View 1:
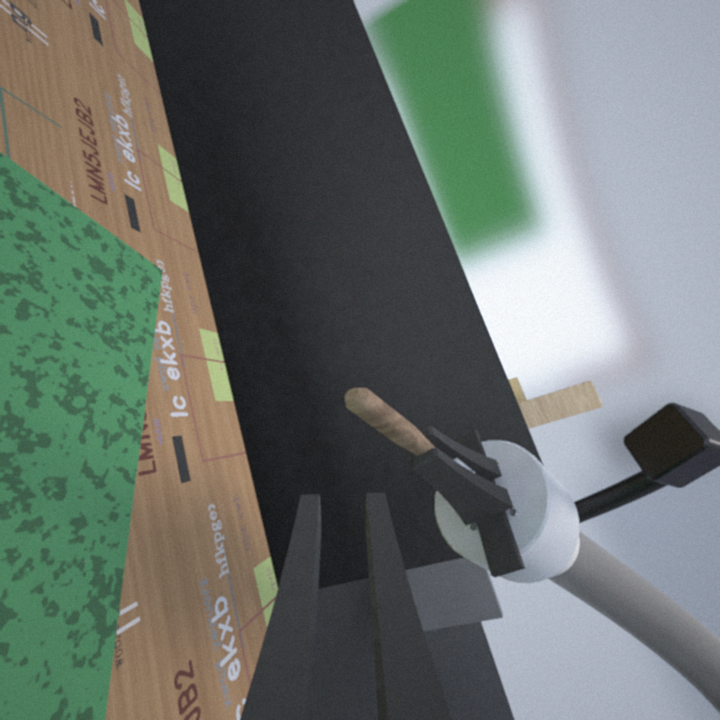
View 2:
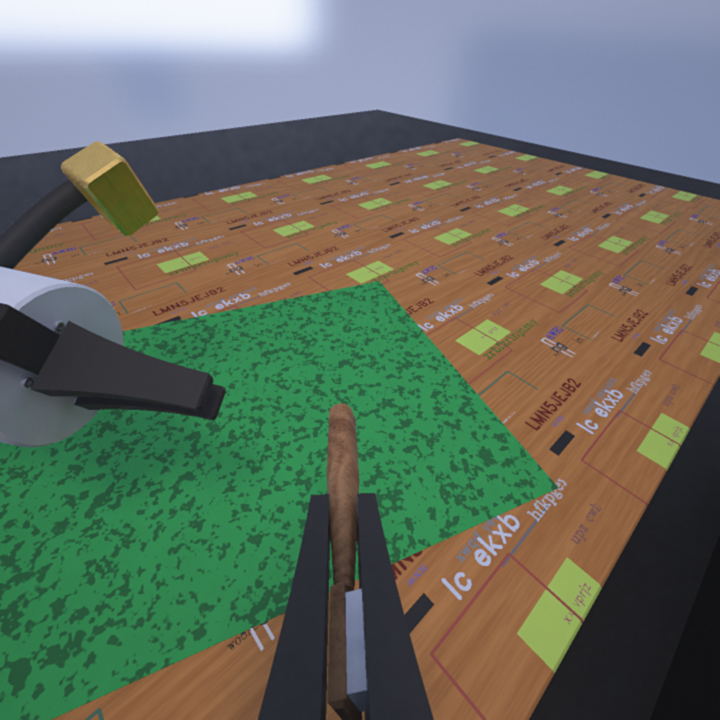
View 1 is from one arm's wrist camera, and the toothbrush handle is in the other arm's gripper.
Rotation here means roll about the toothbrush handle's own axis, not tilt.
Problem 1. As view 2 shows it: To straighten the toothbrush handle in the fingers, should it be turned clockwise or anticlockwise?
clockwise
